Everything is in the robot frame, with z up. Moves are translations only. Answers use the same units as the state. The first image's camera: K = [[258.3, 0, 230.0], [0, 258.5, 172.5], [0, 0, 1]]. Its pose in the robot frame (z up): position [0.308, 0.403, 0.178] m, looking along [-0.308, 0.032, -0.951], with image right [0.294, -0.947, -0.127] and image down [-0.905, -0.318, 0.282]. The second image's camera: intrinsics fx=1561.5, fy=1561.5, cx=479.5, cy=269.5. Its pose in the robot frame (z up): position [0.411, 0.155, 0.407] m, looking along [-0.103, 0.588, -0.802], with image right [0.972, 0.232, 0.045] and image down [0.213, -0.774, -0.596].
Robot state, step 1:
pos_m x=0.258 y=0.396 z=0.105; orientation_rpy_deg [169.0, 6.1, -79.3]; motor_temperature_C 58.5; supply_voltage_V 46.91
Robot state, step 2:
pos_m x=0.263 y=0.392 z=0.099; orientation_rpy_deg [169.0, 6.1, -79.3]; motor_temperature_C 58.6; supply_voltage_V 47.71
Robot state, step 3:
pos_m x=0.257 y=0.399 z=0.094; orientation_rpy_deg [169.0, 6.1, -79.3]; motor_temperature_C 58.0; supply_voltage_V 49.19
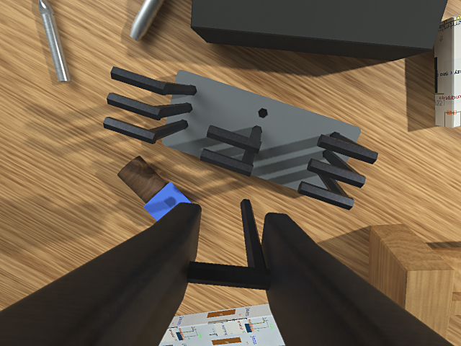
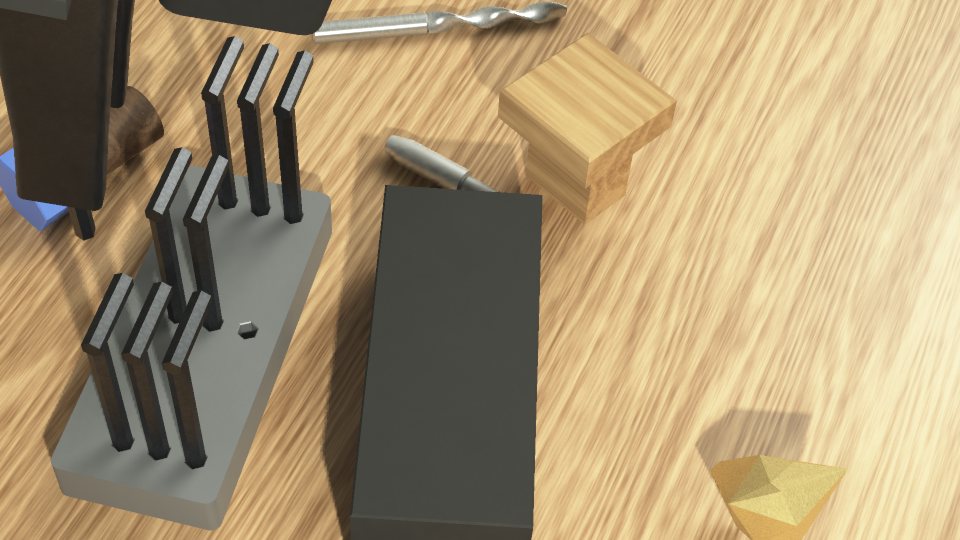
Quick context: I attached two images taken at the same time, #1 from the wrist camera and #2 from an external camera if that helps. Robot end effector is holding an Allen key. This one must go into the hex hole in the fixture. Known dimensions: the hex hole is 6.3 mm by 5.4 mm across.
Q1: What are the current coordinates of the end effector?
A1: x=0.257 y=0.399 z=0.094

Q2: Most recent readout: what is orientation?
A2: [169.0, 6.1, -79.3]

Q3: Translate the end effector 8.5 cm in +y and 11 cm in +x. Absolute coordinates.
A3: x=0.367 y=0.484 z=0.094

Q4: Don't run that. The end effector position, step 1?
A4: x=0.258 y=0.396 z=0.105
